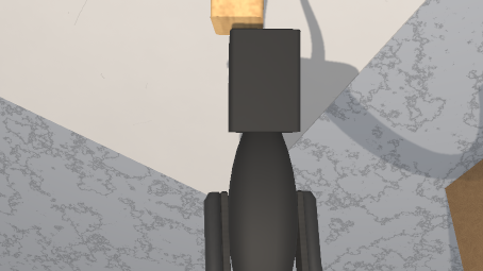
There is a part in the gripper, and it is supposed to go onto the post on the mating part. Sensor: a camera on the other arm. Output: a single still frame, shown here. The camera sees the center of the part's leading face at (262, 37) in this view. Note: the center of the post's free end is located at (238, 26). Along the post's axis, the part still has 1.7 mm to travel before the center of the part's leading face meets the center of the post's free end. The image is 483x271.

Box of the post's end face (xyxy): [209, 16, 263, 35]
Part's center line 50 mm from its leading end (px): (261, 234)
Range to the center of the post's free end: 13.7 cm
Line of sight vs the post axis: 76.1 degrees
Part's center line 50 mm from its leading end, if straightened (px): (258, 235)
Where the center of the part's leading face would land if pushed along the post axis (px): (262, 31)

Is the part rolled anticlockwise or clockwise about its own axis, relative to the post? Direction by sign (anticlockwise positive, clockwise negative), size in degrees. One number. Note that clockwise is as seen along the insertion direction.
-3.8

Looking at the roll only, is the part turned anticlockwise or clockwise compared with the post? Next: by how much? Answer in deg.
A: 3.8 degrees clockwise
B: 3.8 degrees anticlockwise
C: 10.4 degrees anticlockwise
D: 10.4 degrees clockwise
A

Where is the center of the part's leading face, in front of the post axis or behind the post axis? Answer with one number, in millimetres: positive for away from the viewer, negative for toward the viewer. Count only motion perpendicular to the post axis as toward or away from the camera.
5

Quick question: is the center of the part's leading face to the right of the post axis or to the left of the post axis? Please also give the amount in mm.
Right, 6 mm

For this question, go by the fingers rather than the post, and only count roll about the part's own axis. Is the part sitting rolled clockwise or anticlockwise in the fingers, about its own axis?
Anticlockwise

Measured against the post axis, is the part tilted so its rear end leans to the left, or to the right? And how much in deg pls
Right, 0.8 degrees

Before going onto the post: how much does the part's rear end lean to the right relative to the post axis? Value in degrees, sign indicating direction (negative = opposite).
0.8

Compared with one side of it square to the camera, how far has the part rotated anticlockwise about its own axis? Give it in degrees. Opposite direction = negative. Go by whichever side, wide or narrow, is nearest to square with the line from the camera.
-4.2

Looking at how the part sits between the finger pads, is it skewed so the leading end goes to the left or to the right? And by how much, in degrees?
0.0 degrees
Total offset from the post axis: 8 mm
